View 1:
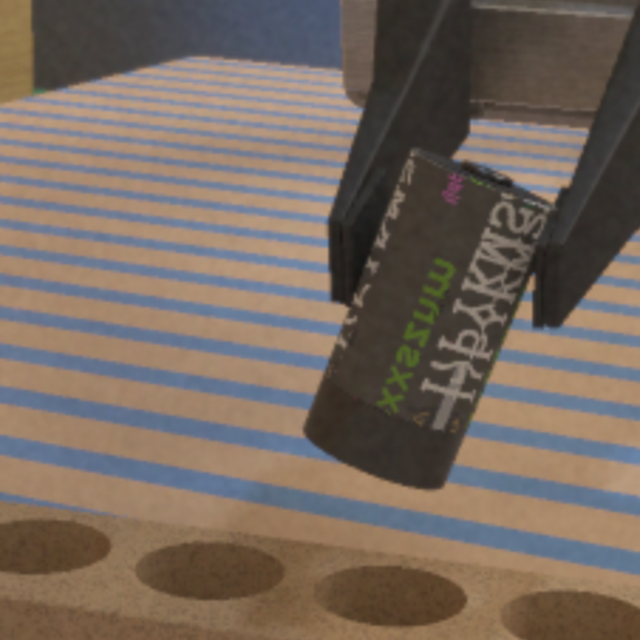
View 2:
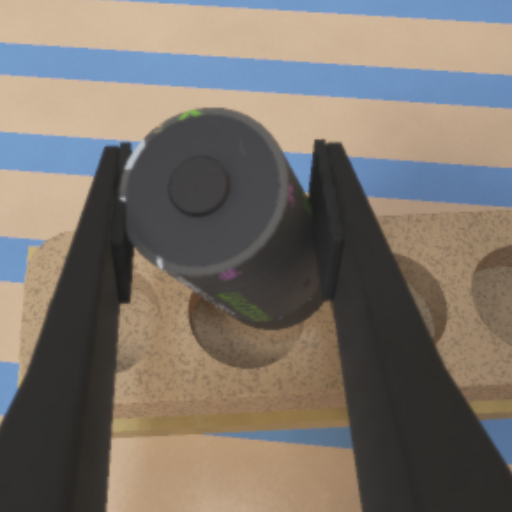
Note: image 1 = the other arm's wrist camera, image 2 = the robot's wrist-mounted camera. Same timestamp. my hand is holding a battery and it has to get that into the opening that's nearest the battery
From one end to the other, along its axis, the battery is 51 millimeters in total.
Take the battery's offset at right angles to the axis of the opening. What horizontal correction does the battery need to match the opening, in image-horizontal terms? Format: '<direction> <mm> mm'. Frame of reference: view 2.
left 4.2 mm
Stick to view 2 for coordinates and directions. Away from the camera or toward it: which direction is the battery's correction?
Toward the camera.
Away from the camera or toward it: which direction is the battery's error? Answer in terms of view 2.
Away from the camera.
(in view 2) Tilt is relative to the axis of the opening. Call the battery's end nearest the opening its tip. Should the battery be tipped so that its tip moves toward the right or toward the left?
Its tip should move toward the left.
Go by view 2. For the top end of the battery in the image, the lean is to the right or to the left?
left
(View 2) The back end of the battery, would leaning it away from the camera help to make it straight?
Yes
